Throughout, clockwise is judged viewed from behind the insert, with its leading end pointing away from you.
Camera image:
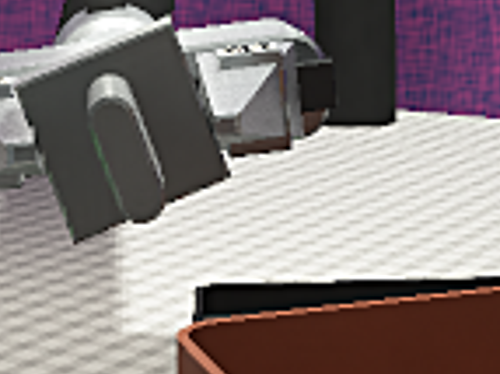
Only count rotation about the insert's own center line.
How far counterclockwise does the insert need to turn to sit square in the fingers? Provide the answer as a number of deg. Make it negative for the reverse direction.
15
